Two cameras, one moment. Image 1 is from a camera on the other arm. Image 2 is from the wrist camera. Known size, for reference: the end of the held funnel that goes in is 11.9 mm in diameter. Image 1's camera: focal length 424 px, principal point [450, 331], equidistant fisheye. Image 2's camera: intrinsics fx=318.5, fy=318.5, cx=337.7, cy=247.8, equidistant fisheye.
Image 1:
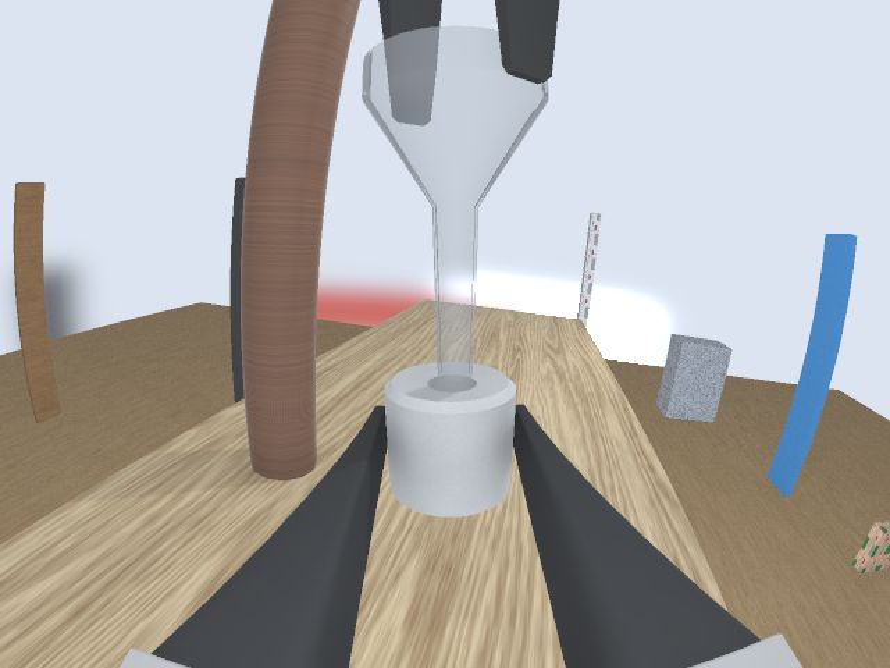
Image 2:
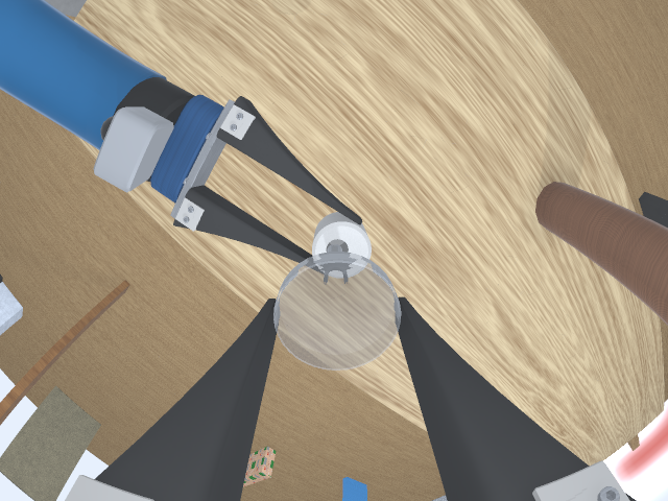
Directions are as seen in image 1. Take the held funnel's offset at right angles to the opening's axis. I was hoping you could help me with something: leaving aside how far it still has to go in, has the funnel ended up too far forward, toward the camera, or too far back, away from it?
forward

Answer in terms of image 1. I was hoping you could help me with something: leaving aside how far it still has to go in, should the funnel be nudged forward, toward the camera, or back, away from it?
back

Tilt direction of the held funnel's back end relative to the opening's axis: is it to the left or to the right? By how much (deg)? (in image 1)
0°

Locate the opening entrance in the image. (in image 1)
[451, 383]

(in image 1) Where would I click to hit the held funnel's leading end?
[455, 374]

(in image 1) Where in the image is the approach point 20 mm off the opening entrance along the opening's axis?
[451, 312]

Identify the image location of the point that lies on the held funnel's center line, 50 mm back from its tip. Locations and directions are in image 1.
[455, 187]

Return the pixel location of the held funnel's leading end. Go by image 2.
[334, 251]

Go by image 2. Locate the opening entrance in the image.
[337, 249]

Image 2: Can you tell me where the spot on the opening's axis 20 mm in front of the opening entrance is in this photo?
[338, 260]

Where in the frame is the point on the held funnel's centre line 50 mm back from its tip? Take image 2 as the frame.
[336, 284]

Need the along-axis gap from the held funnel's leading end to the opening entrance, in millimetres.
3 mm

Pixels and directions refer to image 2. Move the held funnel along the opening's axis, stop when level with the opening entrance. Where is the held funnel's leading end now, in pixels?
[334, 249]

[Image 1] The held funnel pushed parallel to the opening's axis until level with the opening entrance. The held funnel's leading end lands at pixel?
[455, 384]

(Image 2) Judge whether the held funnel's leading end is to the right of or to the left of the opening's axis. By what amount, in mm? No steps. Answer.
Left, 2 mm

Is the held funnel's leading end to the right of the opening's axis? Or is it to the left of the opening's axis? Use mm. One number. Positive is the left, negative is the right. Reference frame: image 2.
2

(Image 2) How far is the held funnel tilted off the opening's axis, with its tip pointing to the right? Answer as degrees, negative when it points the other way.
0
